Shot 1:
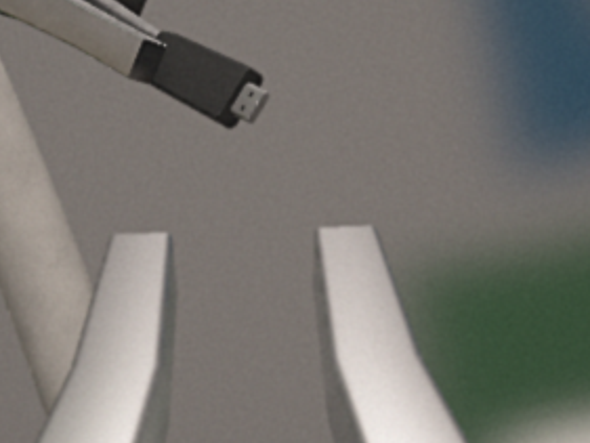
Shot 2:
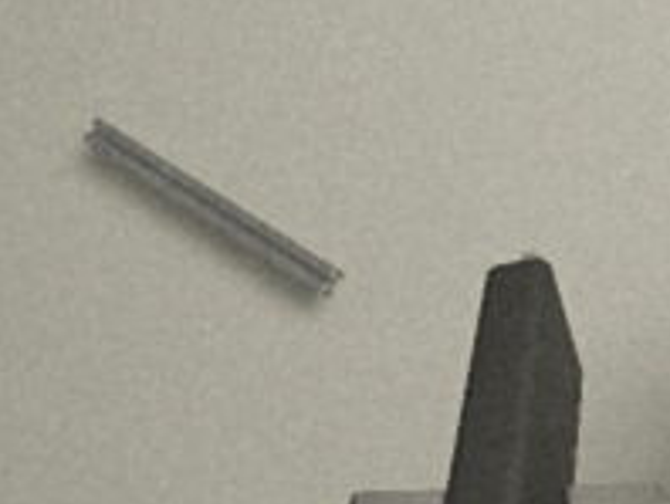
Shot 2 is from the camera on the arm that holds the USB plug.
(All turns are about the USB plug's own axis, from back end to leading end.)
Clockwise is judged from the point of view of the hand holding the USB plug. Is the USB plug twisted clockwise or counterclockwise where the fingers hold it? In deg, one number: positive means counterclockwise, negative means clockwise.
13.5
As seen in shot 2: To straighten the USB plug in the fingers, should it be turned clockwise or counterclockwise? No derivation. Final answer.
Clockwise
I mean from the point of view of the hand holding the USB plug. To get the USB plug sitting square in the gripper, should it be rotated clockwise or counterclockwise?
Clockwise
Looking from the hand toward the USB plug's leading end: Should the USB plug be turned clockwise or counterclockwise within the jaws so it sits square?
Clockwise
